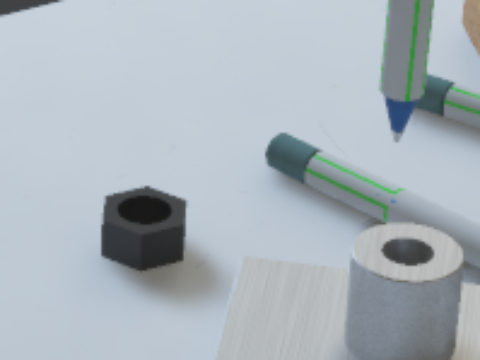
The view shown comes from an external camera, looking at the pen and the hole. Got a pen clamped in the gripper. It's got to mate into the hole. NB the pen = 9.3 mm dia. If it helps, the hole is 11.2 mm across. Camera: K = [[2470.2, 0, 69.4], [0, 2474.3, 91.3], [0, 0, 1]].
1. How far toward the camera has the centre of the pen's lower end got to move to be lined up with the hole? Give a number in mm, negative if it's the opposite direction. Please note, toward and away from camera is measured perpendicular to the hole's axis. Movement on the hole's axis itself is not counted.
1
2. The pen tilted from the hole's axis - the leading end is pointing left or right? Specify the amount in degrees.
Left, 1°
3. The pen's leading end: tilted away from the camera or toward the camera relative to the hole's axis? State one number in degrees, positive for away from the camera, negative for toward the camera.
1
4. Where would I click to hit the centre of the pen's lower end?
(396, 142)
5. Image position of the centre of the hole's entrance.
(407, 251)
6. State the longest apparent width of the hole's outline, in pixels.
53 px
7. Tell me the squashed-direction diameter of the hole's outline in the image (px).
27 px
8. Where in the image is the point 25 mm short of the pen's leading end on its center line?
(407, 36)
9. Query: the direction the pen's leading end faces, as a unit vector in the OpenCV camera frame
[-0.02, 0.87, 0.49]
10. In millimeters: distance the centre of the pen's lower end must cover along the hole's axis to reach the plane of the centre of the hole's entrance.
26 mm
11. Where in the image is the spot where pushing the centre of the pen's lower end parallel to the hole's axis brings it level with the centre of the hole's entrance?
(387, 247)
